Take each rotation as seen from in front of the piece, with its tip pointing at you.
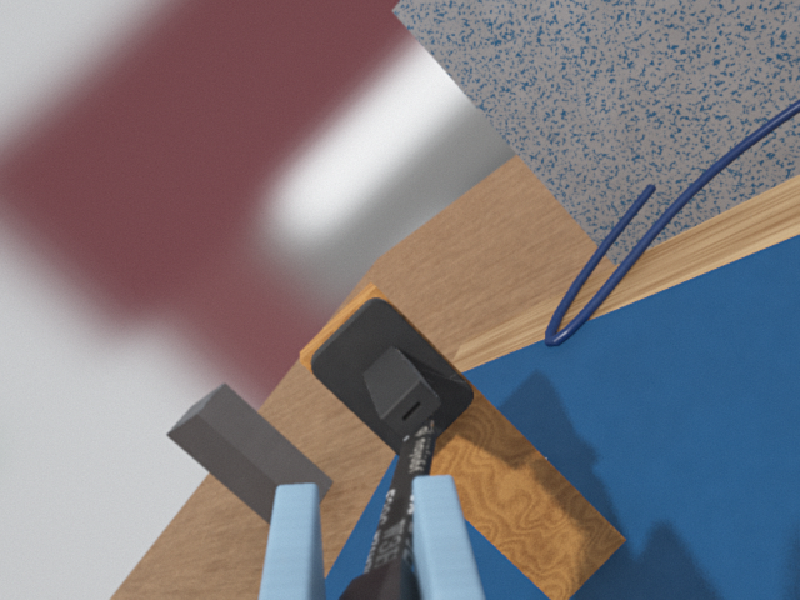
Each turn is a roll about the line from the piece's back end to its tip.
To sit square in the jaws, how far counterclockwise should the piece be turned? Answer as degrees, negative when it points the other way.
32
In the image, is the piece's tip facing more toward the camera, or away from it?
Away
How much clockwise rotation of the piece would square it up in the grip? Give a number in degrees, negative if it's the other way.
-32
